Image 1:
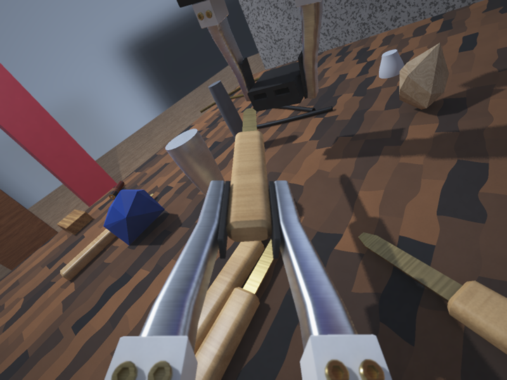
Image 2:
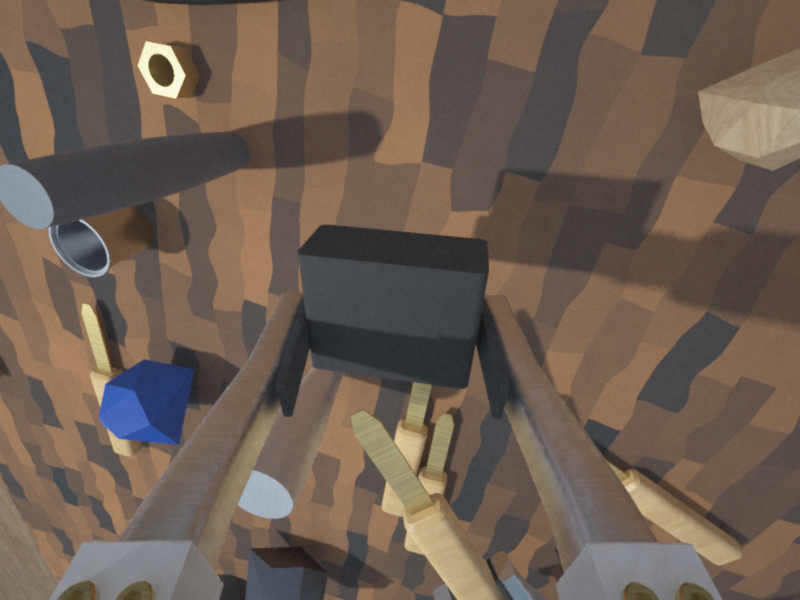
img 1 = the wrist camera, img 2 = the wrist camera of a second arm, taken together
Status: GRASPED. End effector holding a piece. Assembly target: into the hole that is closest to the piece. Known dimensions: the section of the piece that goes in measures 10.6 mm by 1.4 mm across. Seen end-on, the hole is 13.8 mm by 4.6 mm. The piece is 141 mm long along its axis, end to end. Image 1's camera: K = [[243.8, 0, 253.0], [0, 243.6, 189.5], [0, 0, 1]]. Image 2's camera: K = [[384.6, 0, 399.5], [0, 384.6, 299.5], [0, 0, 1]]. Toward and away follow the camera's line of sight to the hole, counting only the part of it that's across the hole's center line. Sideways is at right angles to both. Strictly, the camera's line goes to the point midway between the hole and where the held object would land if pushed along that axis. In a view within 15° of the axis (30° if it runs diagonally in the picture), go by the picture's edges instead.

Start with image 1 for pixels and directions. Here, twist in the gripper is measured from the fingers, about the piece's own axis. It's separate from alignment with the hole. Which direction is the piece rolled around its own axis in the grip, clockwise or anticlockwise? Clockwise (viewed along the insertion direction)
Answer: anticlockwise
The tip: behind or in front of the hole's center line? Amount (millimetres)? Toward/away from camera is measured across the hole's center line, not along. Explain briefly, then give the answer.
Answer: Image 1: tip at (249, 108), hole at (259, 96)
Image 2: tip at (356, 412), hole at (352, 358)
Let g be the gap along the axis, d the offset away from image 1's camera, and s the offset to the right in image 1
s ≈ -1.1 mm
In image 1 it looks 12.8 mm out along the axis: 0.64 g + 0.77 d = 12.8
In image 2 it looks 18.7 mm out along the axis: 0.74 g - 0.52 d - 0.43 s = 18.7
Solving: g = 22.9 mm, d = -2.4 mm
=> 2.4 mm in front
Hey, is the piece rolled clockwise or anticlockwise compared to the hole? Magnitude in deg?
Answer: 19 deg clockwise
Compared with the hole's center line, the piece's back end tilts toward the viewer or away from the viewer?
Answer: toward
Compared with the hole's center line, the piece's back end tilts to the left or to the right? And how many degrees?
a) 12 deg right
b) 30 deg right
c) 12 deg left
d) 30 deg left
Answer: a
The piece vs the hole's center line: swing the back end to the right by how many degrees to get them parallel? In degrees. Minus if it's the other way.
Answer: -12
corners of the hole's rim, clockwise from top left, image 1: (252, 96), (265, 93), (267, 97), (254, 100)
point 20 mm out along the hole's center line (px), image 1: (250, 109)
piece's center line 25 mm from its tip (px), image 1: (249, 120)
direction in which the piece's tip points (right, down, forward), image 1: [-0.01, -0.63, 0.78]
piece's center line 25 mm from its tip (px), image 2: (388, 459)
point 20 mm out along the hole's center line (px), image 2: (354, 401)
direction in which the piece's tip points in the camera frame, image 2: [-0.44, -0.81, -0.38]
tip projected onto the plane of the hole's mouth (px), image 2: (354, 363)
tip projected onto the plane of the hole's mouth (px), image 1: (260, 94)
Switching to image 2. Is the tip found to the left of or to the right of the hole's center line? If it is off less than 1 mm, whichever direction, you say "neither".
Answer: neither
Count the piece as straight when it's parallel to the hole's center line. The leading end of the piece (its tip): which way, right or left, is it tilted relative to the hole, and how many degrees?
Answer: Left, 26°
